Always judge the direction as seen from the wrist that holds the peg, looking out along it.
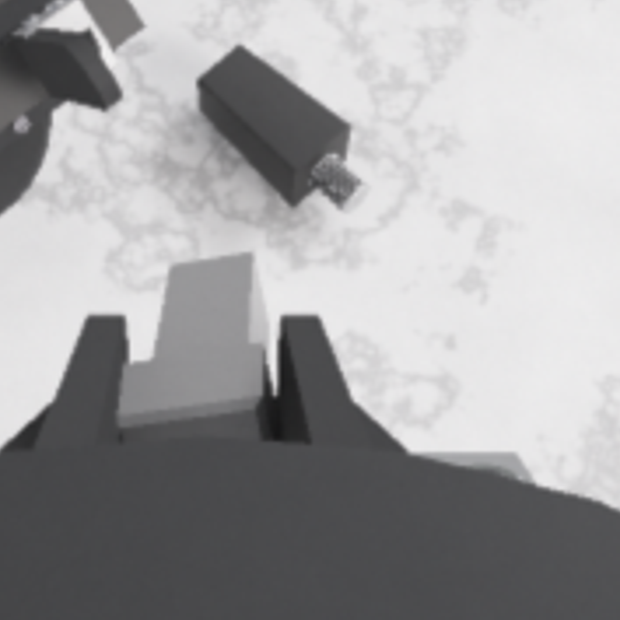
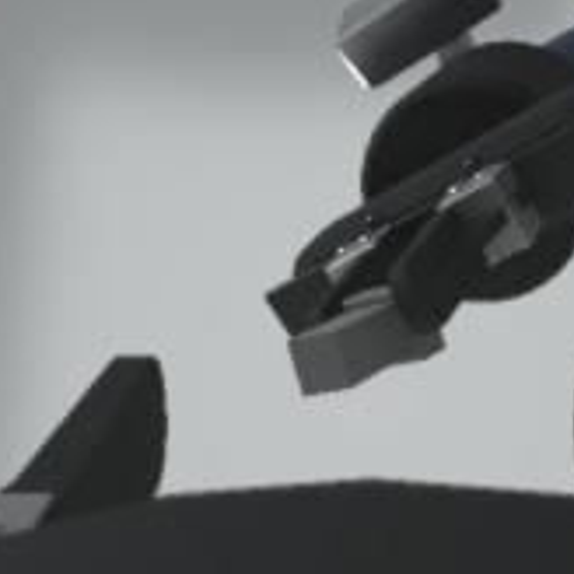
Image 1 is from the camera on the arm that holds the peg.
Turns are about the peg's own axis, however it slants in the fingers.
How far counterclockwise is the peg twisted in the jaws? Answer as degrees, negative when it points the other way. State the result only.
12.5
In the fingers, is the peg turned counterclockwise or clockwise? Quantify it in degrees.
Counterclockwise, 12.5°
